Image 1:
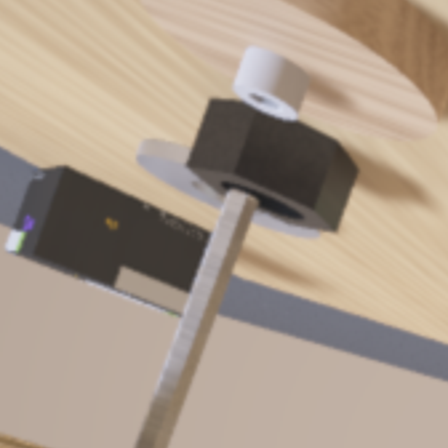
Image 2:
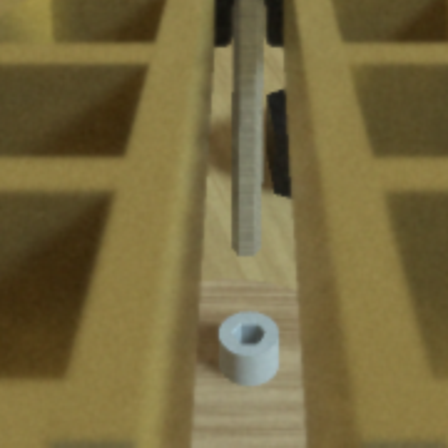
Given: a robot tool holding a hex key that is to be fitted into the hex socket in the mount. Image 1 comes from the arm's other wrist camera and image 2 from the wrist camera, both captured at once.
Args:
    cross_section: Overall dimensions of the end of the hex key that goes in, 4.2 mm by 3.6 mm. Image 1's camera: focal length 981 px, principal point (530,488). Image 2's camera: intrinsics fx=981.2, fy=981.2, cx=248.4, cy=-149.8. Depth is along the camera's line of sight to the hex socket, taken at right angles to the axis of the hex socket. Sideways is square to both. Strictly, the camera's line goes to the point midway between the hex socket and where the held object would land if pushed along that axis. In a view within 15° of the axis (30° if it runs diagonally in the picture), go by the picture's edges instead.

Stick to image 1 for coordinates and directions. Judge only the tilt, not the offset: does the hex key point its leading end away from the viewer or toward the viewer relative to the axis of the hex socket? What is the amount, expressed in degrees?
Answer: 0 deg
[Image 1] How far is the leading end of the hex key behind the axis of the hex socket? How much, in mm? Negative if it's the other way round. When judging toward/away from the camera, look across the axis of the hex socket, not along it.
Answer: +2
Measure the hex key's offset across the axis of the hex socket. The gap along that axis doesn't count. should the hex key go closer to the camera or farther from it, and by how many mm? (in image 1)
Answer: closer to the camera, 2 mm
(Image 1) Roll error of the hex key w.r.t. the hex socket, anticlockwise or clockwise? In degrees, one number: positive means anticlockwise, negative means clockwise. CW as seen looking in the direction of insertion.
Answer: +1
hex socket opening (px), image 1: (265,102)
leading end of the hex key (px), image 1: (243,195)
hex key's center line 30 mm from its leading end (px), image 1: (164,410)
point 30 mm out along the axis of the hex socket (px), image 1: (186,322)
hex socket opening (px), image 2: (248,333)
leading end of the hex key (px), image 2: (246,249)
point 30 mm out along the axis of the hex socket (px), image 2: (248,145)
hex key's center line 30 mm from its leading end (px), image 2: (247,56)
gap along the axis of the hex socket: 12 mm
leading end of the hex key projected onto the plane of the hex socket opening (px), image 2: (246,318)
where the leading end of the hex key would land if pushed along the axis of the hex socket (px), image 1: (273,111)
